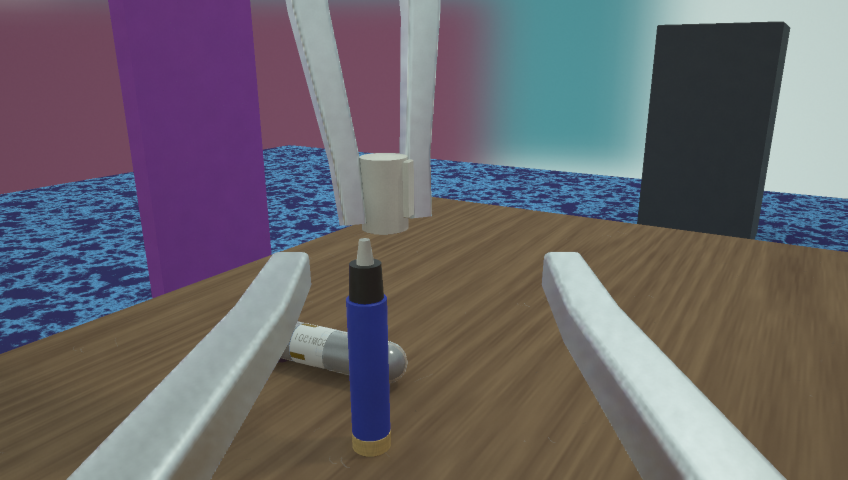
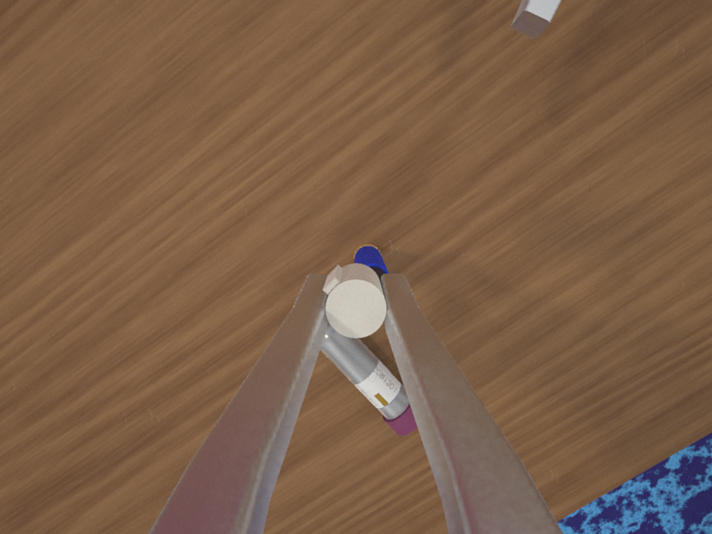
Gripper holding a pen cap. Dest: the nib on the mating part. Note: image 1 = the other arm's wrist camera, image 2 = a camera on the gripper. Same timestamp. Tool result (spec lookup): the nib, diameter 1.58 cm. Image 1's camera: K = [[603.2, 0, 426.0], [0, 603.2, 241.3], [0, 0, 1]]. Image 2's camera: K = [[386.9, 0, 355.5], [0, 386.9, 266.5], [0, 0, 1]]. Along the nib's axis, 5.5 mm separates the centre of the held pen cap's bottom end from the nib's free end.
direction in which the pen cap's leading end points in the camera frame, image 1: [0.00, 0.96, 0.29]
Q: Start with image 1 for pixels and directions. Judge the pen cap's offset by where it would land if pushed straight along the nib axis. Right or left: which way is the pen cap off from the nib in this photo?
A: It's off to the right.
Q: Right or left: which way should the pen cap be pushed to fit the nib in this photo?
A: It should be pushed to the left.
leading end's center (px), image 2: (356, 287)
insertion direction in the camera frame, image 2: [0.00, -0.18, 0.98]
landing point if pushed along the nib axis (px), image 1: (385, 240)
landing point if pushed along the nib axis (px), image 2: (356, 284)
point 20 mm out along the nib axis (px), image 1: (362, 194)
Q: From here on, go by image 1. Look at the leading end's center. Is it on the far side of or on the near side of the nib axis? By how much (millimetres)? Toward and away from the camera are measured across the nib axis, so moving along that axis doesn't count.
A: near side, 2 mm
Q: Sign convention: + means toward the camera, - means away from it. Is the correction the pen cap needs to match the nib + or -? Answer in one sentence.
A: The correction is -.
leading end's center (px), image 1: (385, 228)
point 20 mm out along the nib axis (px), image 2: (377, 309)
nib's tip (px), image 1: (364, 239)
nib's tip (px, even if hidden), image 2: (374, 295)
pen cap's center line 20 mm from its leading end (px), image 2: (356, 300)
